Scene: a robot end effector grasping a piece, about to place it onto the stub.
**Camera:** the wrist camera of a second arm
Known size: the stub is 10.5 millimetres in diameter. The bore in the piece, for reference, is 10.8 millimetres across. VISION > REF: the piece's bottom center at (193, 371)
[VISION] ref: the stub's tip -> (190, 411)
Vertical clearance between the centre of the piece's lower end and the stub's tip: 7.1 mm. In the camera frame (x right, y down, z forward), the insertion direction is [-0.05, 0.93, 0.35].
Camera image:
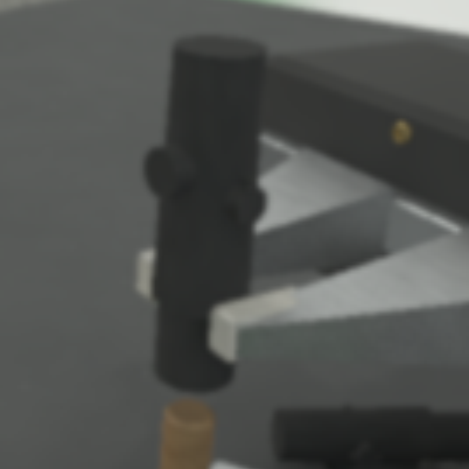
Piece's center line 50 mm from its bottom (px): (212, 140)
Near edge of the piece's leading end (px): (191, 393)
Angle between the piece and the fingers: 90°
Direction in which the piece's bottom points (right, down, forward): [-0.04, 0.93, 0.36]
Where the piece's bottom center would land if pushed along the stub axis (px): (190, 400)
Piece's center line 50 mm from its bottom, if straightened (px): (213, 140)
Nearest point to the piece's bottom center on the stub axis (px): (192, 381)
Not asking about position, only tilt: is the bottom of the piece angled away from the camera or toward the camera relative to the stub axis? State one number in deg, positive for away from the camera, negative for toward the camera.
0
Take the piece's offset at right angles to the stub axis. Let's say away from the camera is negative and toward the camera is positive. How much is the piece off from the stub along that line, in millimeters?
-3.9 mm
